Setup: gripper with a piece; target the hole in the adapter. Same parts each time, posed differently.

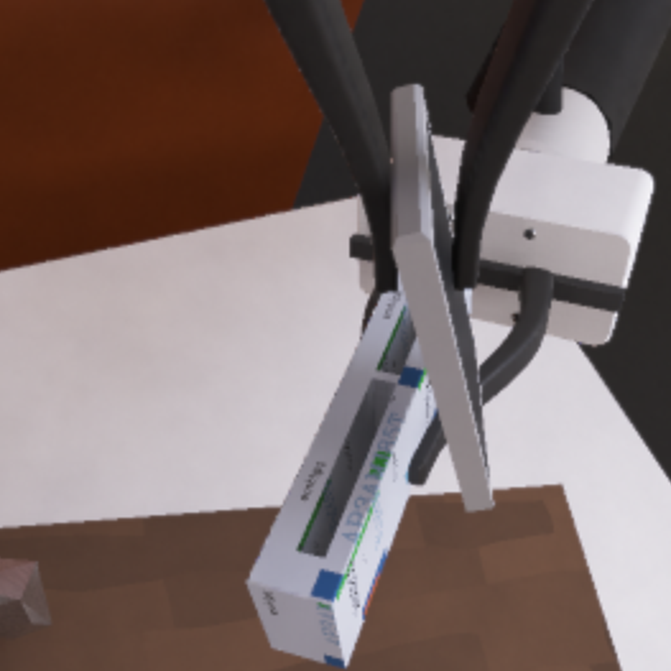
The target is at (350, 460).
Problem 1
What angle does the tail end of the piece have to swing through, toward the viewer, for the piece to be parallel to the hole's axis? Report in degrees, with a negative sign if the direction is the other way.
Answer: 4
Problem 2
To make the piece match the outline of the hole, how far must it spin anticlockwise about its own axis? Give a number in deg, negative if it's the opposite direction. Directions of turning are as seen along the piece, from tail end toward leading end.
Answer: -18
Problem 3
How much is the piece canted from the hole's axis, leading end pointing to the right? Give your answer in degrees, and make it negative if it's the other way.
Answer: 12
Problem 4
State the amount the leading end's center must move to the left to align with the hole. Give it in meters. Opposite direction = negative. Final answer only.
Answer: 0.033
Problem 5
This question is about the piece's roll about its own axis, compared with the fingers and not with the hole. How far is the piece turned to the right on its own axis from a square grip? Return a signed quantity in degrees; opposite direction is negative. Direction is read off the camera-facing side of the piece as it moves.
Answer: 0
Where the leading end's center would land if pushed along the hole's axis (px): (471, 435)
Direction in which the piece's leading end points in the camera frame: [0.24, 0.62, 0.75]
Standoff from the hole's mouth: 0.004 m

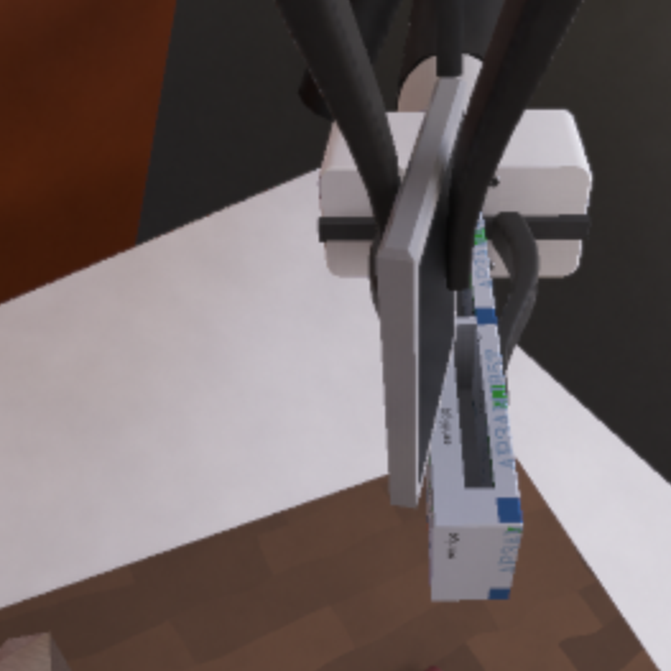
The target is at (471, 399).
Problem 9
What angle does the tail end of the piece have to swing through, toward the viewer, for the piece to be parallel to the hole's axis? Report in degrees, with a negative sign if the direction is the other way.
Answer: 0
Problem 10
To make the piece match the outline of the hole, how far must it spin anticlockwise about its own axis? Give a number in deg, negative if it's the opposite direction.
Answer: 13
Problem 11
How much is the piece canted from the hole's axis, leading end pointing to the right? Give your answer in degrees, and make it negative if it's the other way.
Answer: 0
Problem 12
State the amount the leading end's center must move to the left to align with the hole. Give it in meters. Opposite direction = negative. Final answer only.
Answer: -0.012
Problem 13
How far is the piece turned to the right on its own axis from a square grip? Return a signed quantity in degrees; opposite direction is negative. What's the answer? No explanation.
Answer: -13
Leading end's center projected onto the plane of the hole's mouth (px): (425, 421)
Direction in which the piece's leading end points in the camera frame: [0.03, 0.58, 0.82]
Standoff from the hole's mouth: 0.001 m

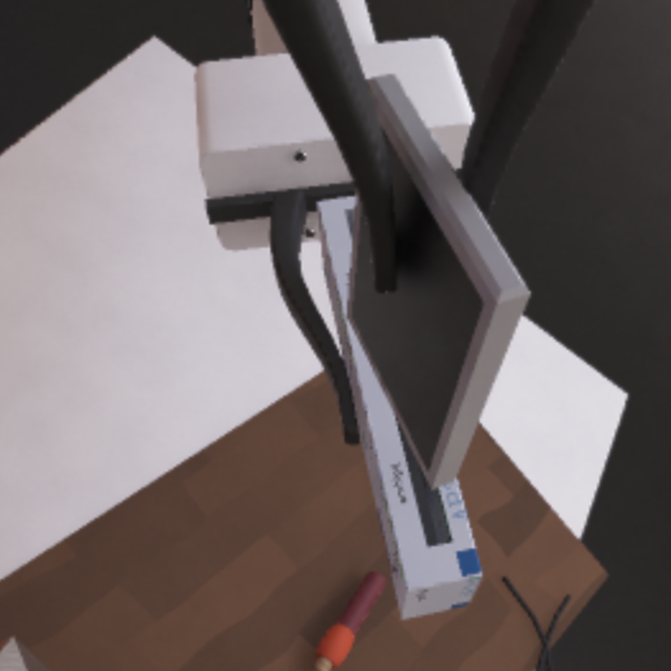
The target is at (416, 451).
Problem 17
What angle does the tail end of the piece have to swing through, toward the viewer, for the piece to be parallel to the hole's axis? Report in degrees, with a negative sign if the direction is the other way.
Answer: 5
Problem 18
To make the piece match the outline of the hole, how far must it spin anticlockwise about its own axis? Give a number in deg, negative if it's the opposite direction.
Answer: -11
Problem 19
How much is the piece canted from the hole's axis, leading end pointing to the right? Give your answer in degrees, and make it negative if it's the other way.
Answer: -4
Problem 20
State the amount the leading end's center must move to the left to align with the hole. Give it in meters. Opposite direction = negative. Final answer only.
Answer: -0.007
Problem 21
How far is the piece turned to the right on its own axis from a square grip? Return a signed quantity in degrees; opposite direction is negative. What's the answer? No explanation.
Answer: 22
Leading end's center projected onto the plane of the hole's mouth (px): (395, 433)
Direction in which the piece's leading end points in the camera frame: [-0.10, 0.43, 0.89]
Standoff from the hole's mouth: 0.023 m

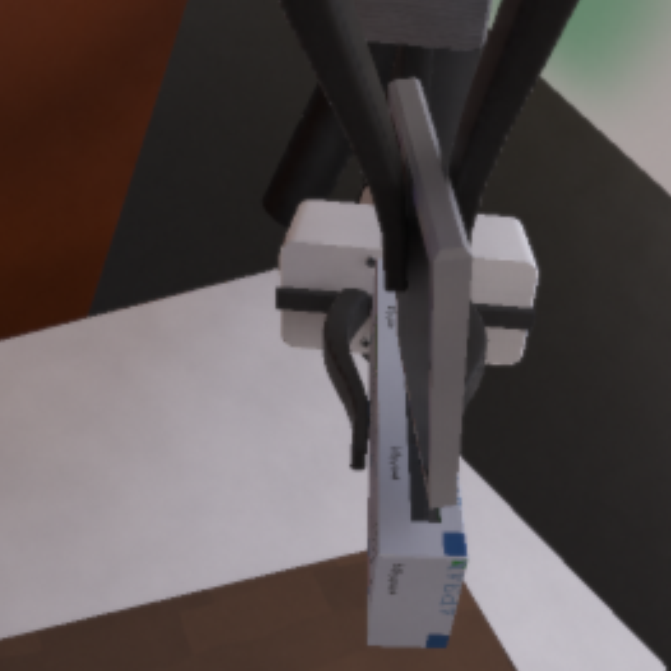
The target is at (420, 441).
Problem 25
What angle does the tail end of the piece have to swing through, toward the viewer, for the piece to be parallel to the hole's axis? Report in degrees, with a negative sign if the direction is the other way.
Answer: -10
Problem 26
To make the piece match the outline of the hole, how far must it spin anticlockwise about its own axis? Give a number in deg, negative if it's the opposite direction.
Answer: -7
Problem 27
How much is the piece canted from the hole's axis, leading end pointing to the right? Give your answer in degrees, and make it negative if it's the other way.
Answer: 5
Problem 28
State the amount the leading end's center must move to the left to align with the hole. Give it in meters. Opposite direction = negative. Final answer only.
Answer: 0.000
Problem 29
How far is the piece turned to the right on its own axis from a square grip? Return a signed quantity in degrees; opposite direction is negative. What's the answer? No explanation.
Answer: 7
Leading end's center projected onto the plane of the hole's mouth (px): (421, 442)
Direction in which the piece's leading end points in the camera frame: [0.03, 0.58, 0.82]
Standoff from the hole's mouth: 0.008 m

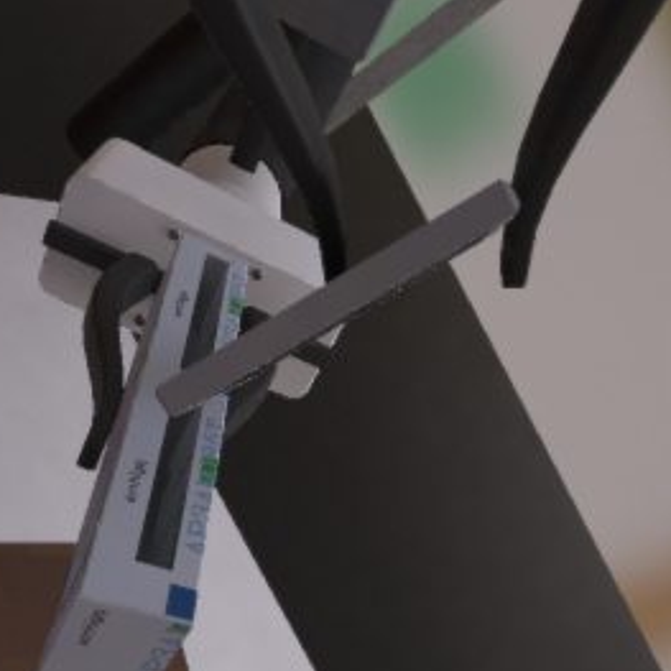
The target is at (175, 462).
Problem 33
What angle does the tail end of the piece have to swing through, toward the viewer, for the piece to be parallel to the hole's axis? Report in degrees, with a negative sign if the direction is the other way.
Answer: 17
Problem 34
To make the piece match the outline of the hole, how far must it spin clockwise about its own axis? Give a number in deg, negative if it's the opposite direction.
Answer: -27
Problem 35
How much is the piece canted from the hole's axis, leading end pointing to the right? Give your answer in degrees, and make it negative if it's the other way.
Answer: -30
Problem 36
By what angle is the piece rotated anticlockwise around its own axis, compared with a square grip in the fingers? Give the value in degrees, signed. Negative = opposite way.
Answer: -5
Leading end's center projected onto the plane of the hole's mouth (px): (185, 421)
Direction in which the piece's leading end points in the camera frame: [-0.87, 0.47, 0.17]
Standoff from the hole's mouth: 0.012 m
